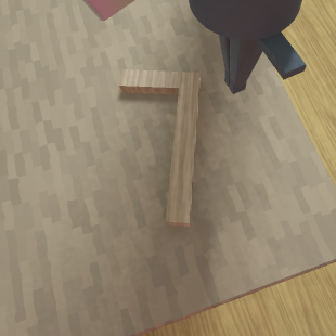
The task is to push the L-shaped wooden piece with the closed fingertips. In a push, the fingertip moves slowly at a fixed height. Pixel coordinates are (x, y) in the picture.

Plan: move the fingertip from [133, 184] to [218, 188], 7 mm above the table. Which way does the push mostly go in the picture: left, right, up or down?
right

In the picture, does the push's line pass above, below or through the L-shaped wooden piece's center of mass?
Below it

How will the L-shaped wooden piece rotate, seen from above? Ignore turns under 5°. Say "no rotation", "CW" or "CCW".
CCW
